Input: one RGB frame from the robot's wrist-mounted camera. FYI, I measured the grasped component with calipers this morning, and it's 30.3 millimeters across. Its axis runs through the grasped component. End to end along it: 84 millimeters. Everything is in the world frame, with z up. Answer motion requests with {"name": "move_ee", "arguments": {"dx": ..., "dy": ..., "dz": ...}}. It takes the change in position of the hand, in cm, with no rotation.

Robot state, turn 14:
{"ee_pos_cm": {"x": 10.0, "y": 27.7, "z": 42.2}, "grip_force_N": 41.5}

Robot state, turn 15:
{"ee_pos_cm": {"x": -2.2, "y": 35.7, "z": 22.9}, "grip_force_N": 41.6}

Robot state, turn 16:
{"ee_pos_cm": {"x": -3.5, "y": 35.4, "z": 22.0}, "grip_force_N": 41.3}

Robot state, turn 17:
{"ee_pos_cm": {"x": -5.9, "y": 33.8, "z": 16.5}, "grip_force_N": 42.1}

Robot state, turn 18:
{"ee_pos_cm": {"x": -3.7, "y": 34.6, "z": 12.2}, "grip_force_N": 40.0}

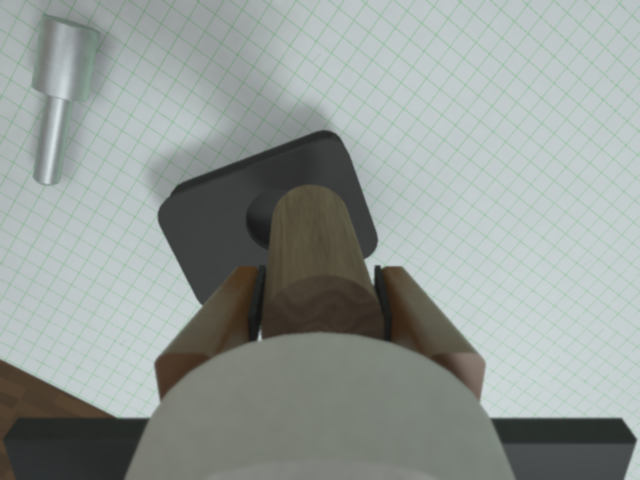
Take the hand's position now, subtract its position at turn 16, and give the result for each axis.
{"x": -0.2, "y": -0.8, "z": -9.8}
